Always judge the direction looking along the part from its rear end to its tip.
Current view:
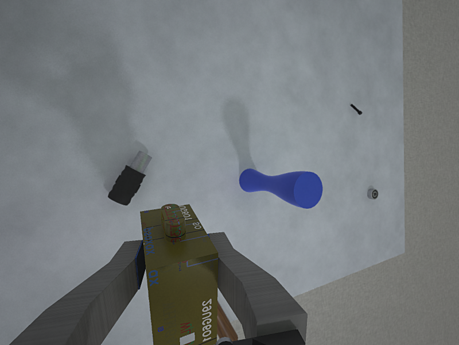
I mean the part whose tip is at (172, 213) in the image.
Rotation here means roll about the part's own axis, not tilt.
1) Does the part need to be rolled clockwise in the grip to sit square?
no
